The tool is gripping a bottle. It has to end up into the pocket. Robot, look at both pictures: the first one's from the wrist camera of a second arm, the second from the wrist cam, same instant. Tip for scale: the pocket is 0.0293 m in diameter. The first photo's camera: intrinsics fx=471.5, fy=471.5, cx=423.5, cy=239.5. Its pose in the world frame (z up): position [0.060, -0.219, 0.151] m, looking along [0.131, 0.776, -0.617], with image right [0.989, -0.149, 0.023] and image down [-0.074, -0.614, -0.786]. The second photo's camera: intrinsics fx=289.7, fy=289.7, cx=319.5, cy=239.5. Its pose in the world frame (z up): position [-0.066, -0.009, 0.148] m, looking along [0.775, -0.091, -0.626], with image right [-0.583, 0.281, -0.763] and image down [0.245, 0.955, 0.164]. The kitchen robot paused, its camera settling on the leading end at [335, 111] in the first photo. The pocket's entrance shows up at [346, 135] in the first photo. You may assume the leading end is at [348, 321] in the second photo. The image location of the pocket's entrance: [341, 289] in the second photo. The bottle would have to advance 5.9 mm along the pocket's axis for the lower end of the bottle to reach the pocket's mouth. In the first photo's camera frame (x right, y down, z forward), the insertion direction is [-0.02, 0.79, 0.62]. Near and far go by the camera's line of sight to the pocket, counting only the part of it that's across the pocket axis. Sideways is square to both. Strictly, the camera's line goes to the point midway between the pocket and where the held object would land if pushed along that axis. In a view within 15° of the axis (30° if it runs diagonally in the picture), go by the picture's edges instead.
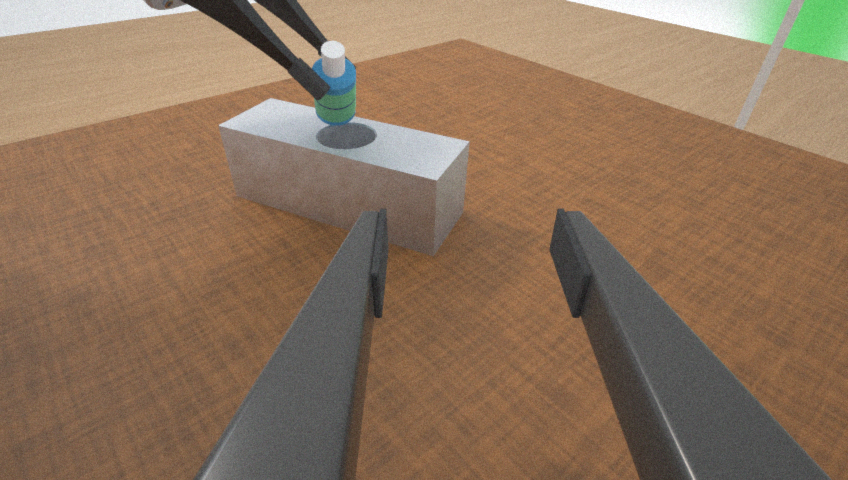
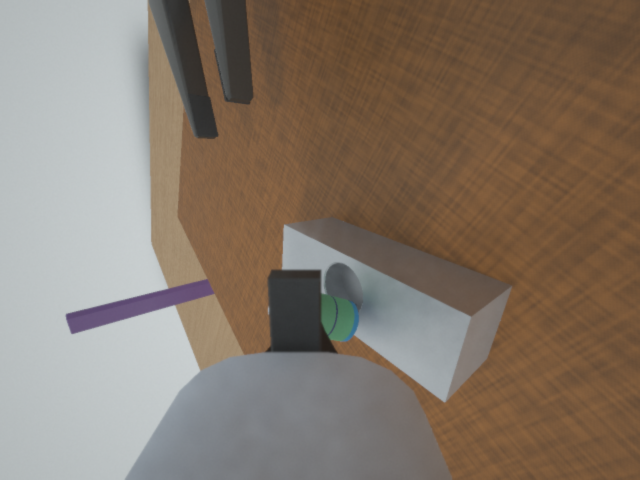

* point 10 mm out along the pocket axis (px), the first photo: [345, 116]
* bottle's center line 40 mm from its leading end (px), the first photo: [333, 54]
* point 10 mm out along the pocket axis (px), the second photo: [328, 294]
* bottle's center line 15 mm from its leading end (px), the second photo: [324, 316]
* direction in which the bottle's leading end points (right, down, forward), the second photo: [0.83, 0.30, 0.47]
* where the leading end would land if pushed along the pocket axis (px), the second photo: [356, 317]
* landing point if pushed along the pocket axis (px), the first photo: [336, 122]
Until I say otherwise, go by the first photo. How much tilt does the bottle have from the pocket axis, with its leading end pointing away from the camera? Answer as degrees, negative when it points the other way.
29
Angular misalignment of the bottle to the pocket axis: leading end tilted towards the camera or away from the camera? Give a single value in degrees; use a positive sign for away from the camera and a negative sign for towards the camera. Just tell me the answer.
29
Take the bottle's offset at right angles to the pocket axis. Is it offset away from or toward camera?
Away
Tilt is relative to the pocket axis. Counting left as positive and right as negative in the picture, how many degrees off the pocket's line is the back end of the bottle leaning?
-2°
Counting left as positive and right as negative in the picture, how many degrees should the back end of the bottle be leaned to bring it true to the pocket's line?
2°
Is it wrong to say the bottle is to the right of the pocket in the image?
Yes
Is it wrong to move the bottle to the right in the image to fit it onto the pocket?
No
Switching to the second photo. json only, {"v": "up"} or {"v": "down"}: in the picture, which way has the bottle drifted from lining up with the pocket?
{"v": "down"}
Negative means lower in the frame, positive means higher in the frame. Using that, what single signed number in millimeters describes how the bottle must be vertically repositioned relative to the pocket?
+16 mm
